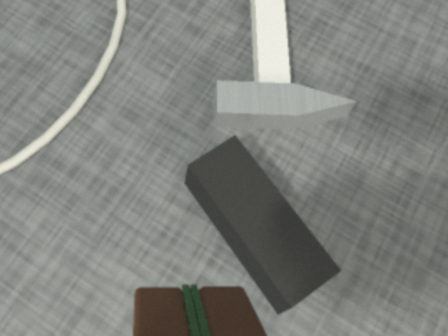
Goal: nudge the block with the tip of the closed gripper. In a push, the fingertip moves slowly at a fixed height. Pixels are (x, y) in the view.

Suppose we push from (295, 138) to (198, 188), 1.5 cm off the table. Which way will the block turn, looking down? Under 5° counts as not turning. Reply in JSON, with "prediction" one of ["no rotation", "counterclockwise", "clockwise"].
{"prediction": "counterclockwise"}
